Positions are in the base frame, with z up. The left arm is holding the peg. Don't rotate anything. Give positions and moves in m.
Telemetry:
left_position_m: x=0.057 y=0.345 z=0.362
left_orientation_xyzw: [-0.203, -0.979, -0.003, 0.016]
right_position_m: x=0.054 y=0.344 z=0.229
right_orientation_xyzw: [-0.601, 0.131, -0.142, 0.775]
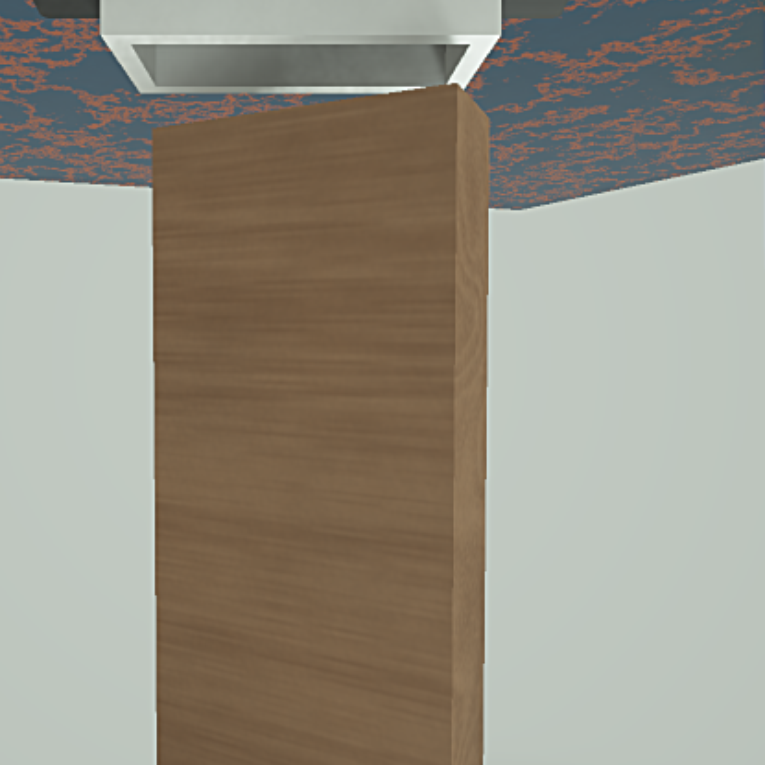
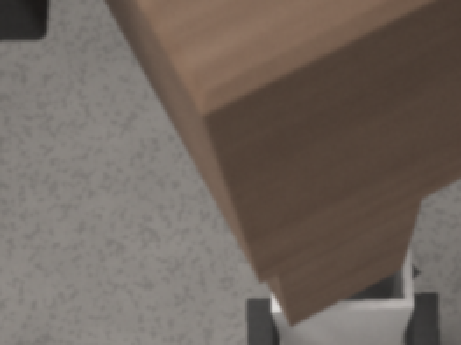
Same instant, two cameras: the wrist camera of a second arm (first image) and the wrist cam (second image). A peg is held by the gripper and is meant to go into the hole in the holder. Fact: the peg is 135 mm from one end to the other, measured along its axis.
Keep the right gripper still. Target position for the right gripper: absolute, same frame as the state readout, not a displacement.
x=0.054 y=0.344 z=0.229
